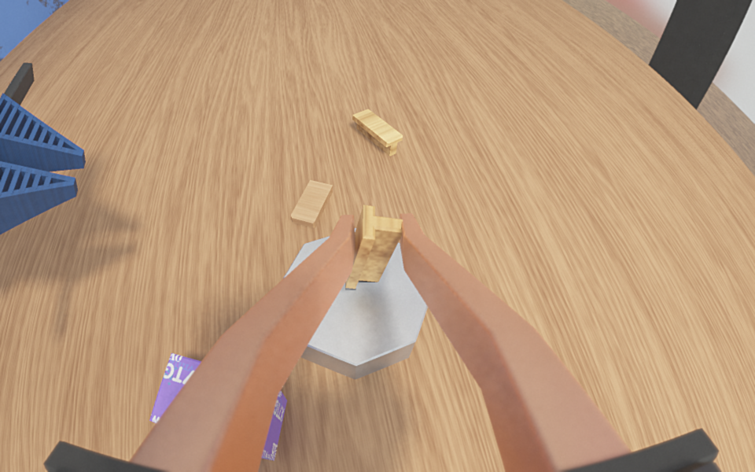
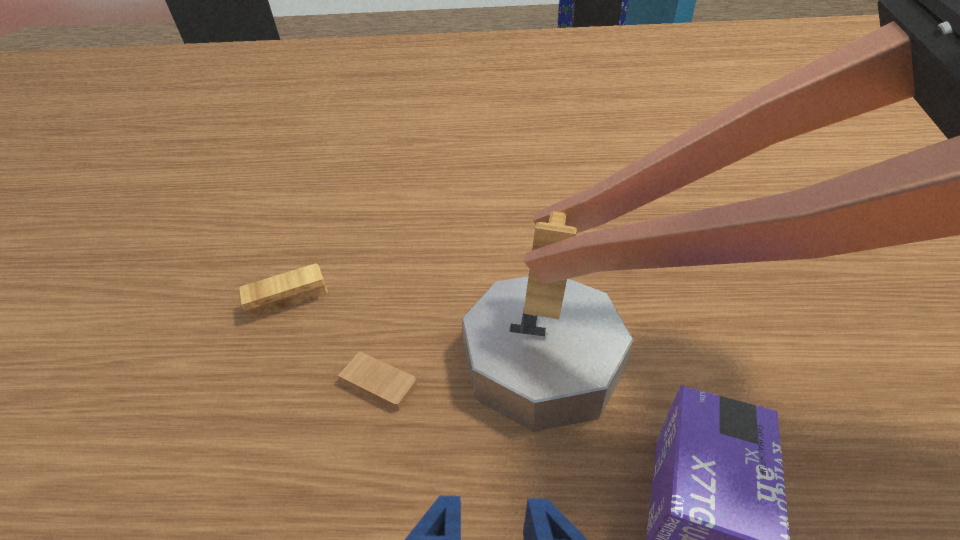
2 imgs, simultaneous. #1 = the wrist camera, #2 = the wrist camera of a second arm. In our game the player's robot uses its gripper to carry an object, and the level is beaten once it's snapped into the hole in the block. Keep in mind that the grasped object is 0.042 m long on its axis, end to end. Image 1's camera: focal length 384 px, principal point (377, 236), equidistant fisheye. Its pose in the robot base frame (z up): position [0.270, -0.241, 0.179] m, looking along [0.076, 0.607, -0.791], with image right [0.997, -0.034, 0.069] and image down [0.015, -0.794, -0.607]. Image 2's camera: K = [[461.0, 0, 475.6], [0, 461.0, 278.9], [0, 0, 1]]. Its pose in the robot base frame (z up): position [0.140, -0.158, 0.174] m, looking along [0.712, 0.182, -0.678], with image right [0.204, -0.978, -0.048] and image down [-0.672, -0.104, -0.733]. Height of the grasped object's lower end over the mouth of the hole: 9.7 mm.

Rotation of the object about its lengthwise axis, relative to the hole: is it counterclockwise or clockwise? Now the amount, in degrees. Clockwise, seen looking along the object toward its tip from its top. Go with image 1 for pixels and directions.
clockwise, 1°
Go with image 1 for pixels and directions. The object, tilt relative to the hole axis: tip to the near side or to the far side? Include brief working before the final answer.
Tip at (362, 275)
30 mm back along its center line: (376, 239)
If it were straight, that would be at (364, 234)
The difference has a component of 3.4 px to the near side
At about 2.08 px/mm, that's 3.4 / 2.08 = 1.6 mm
Its top leans asin(1.6 / 30) = 3° that way, so its tip points to the far side
So: far side
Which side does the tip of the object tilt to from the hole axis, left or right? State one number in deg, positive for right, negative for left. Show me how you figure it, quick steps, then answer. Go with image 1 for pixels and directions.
Tip at (362, 275)
30 mm back along its center line: (376, 239)
If it were straight, that would be at (364, 234)
The difference has a component of 12.0 px right
At about 2.61 px/mm, that's 12.0 / 2.61 = 4.6 mm
Its top leans asin(4.6 / 30) = 9° that way, so its tip points left
So: -9
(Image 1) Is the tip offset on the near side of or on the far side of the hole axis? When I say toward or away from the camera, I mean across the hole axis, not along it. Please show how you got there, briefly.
Image 1: tip at (362, 275), hole at (361, 276)
Image 2: tip at (542, 307), hole at (529, 321)
Let g be the gap along the axis, d the offset away from image 1's camera, and s the offset to the right in image 1
s ≈ 0.3 mm
In image 1 it looks 0.4 mm out along the axis: 0.52 g + 0.85 d = 0.4
In image 2 it looks 5.5 mm across the axis (right is positive): -0.99 d + 0.16 s = 5.5
Solving: g = 9.8 mm, d = -5.5 mm
So: near side
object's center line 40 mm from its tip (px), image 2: (556, 223)
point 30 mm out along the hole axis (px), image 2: (531, 270)
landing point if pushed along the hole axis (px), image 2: (541, 322)
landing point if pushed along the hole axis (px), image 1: (361, 286)
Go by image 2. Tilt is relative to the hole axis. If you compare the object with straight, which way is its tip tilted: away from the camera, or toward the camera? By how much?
Toward the camera, 8 degrees
